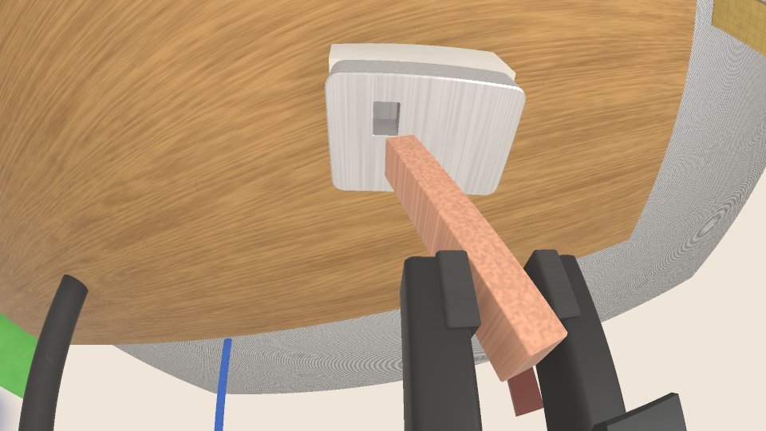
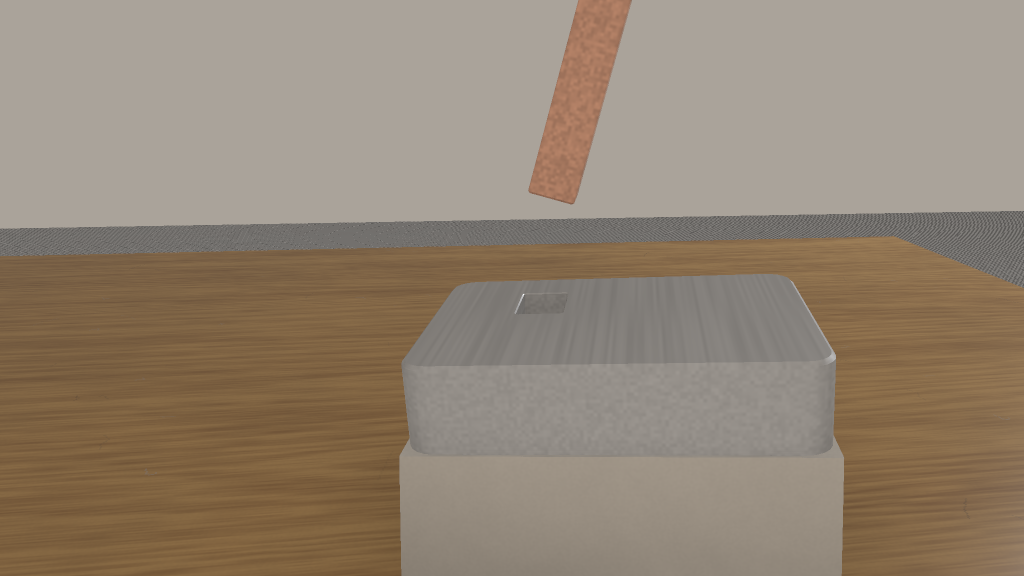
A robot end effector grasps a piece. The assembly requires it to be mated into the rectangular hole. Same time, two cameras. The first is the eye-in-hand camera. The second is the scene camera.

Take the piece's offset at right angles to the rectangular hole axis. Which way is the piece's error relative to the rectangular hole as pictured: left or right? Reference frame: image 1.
Right

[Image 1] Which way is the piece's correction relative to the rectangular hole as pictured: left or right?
Left

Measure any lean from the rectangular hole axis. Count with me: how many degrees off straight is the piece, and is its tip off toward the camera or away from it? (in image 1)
2 degrees, away from the camera.

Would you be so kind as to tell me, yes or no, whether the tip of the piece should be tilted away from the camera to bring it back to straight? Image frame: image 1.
No

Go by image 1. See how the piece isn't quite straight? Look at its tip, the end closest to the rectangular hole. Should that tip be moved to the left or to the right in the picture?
Right

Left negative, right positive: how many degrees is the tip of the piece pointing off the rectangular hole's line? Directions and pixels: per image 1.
-18°

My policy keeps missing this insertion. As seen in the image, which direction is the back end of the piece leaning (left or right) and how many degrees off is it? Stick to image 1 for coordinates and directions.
Right, 18 degrees

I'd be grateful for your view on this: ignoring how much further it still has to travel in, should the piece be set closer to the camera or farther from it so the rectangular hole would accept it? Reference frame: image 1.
closer
